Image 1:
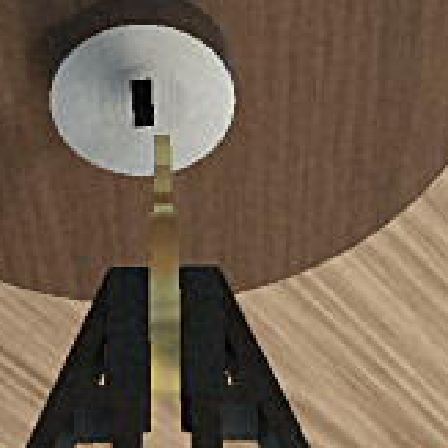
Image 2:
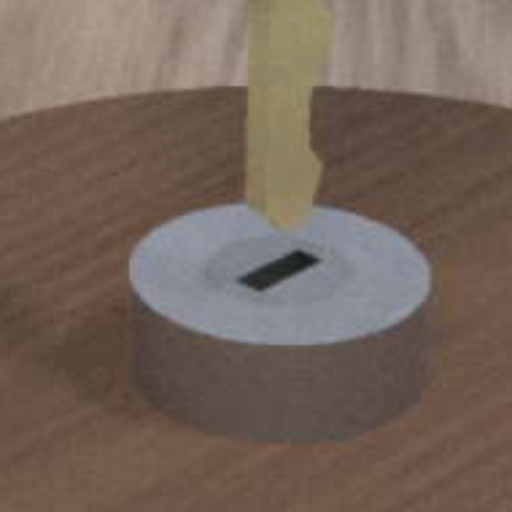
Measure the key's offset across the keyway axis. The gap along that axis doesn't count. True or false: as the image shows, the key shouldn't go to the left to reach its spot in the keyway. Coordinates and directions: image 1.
False
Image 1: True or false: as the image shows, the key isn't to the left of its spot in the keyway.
True
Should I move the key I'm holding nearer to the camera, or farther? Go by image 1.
I should move it nearer.
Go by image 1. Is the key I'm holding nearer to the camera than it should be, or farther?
It's farther than it should be.
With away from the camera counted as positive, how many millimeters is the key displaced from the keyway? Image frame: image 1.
2.4 mm
